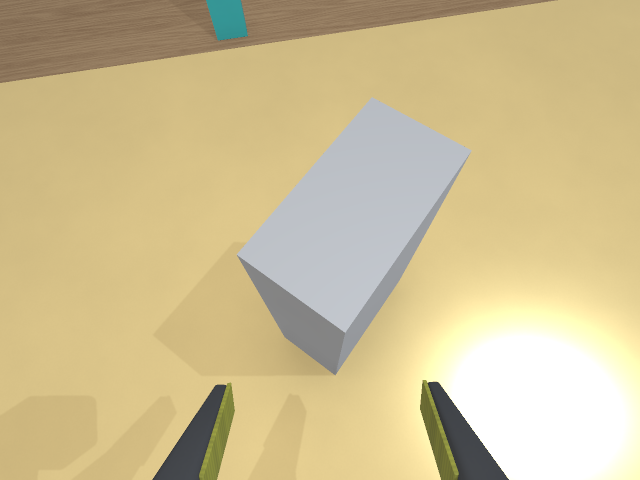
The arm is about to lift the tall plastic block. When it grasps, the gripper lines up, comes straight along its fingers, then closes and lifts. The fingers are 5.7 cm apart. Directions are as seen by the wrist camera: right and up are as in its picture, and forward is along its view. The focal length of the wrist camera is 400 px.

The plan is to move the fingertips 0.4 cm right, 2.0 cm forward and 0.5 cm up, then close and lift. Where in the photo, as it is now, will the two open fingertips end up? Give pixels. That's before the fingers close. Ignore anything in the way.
(256, 362) and (417, 359)

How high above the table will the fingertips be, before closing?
6.8 cm

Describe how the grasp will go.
It slips out as the fingers close.

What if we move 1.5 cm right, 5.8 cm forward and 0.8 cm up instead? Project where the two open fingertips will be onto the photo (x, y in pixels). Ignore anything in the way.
(293, 329) and (421, 327)

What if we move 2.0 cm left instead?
(169, 396) and (356, 394)

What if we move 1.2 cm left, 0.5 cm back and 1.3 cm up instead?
(187, 359) and (383, 356)

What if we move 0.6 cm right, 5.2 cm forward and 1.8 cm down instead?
(272, 391) and (404, 389)

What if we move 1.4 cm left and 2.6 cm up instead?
(185, 311) and (373, 308)

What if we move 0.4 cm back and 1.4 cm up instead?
(230, 353) and (424, 350)

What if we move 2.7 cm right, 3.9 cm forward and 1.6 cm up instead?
(321, 318) and (463, 316)
